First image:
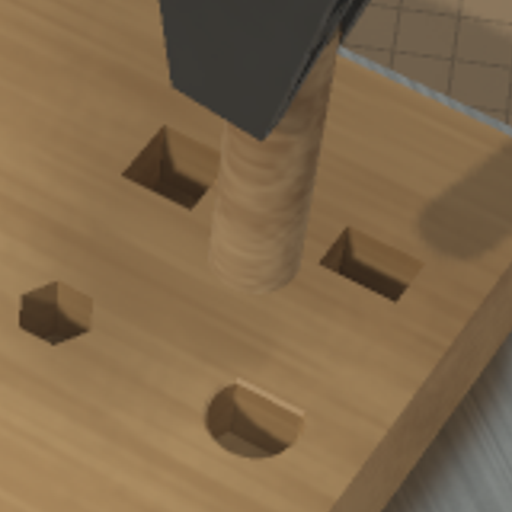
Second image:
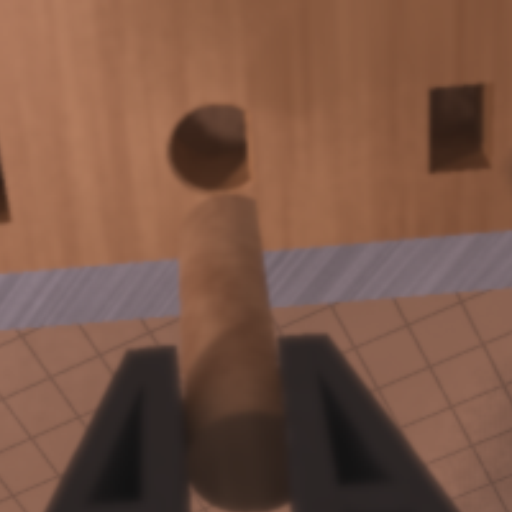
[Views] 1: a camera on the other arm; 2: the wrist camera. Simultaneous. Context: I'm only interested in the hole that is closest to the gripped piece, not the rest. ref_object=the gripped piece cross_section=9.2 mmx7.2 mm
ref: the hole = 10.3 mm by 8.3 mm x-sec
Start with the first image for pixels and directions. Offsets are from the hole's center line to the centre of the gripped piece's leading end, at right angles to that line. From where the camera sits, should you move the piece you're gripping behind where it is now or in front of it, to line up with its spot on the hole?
In front

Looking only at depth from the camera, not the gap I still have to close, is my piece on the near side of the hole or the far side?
It's on the far side.

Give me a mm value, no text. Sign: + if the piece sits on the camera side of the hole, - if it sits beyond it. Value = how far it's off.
-1.2

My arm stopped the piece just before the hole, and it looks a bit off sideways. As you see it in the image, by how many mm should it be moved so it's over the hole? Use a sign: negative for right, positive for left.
-2.5 mm
